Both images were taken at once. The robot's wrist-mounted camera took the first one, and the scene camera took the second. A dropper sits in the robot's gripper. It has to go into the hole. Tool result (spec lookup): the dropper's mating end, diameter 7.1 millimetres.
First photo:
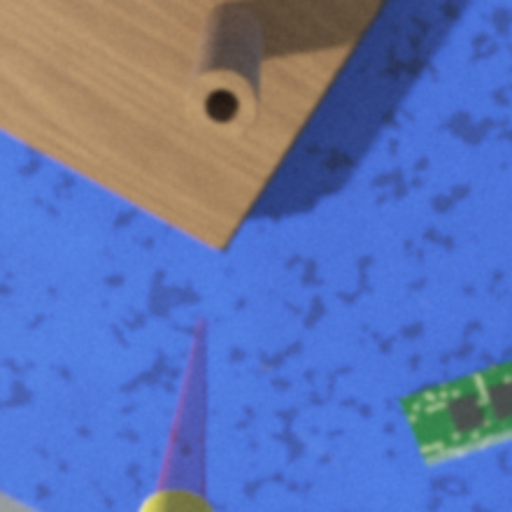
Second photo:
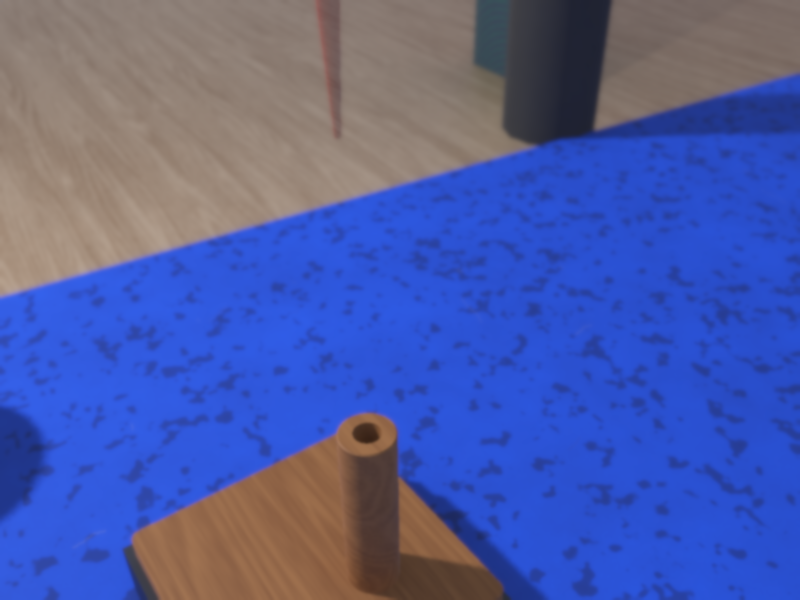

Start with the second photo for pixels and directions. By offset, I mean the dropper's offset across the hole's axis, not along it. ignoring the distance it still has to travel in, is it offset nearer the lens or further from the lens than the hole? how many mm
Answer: nearer the lens, 7 mm
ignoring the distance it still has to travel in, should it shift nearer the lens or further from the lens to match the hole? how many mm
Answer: further from the lens, 7 mm
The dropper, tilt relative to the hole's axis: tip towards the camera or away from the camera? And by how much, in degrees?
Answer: 1 degree away
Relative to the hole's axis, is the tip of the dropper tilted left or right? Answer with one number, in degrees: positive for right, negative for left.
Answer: 1
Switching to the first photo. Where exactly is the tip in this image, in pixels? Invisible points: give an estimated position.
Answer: (203, 320)
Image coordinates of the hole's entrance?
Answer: (222, 106)
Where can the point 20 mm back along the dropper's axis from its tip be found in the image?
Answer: (195, 384)
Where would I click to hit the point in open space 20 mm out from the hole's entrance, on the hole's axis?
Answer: (217, 137)
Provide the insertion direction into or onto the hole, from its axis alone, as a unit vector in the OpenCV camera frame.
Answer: [0.01, -0.56, 0.83]
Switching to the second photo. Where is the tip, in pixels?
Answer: (337, 137)
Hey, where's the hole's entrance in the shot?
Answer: (367, 432)
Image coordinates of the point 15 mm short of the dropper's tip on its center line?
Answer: (332, 59)
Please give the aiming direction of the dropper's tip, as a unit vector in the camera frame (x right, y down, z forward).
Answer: [0.02, 0.82, 0.58]
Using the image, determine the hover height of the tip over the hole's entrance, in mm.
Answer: 85
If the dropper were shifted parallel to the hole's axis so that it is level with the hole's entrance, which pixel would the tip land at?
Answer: (356, 453)
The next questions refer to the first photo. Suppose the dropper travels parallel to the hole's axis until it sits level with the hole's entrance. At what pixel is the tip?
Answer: (225, 140)
